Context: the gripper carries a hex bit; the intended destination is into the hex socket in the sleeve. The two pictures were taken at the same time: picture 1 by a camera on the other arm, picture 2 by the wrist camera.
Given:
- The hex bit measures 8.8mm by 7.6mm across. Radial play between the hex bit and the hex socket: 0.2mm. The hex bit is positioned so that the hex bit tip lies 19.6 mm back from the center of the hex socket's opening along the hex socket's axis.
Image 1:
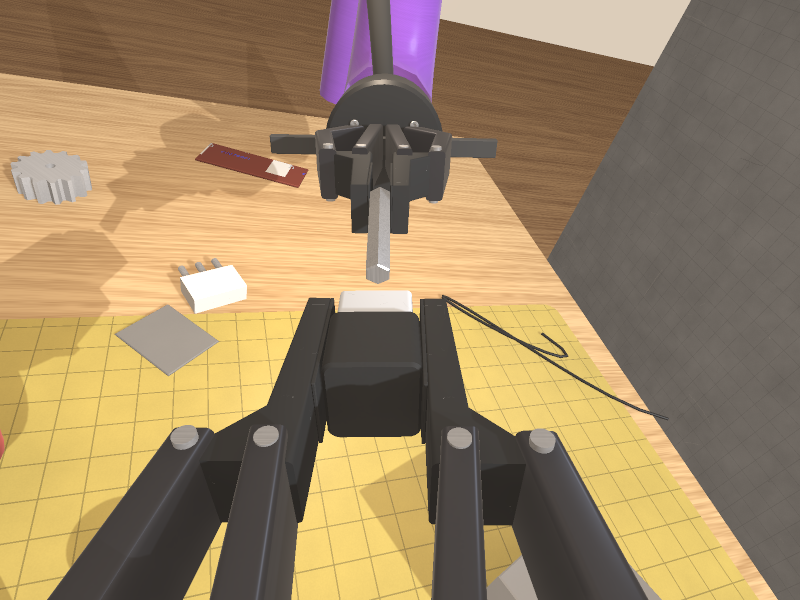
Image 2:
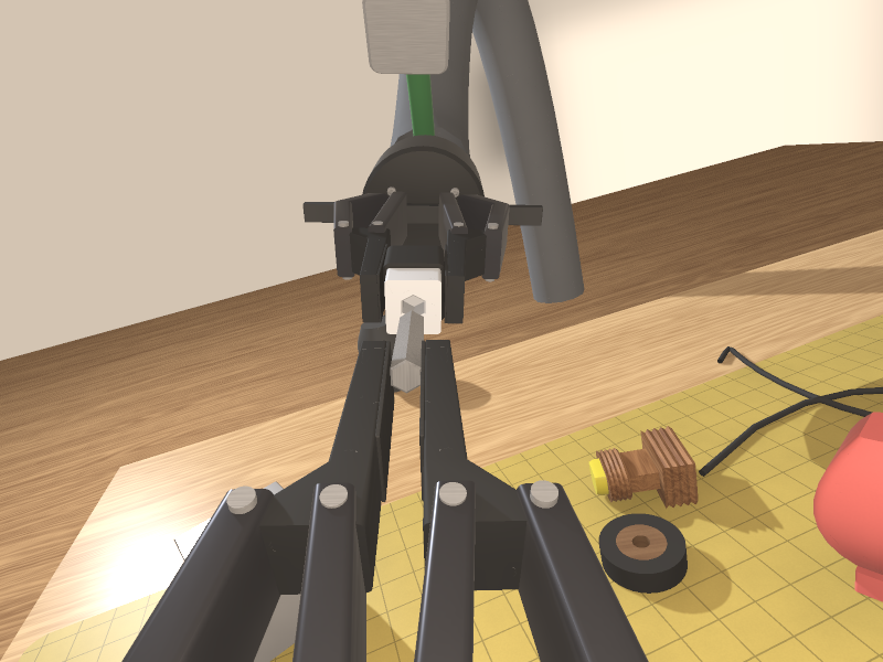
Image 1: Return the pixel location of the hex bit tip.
x=377, y=275
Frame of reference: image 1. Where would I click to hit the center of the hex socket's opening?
x=376, y=321
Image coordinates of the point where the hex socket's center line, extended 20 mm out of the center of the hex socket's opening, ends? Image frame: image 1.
x=378, y=285
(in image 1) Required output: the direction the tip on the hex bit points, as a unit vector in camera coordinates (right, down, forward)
[0.01, 0.70, -0.71]
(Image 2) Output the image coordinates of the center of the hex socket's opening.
x=413, y=307
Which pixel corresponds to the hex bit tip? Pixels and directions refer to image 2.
x=412, y=323
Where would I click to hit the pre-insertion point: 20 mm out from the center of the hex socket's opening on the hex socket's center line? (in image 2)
x=411, y=334
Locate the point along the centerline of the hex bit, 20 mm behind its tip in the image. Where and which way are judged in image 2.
x=409, y=342
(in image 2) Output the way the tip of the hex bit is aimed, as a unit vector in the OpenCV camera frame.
[-0.02, -0.30, 0.95]
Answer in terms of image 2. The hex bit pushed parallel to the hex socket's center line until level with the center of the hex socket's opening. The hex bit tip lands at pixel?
x=413, y=297
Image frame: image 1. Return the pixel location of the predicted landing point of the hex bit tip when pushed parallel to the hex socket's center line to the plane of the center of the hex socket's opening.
x=376, y=310
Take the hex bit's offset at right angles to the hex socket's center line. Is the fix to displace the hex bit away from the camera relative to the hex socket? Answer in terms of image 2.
Yes
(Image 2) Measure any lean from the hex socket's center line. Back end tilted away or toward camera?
toward
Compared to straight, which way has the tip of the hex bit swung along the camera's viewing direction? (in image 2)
Away from the camera
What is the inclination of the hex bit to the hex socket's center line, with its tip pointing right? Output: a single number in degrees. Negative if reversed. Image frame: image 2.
+1
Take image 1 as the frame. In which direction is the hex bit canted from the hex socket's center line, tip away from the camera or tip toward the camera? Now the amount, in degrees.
Away, 11 degrees
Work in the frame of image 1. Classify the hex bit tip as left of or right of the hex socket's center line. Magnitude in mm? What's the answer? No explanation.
0 mm
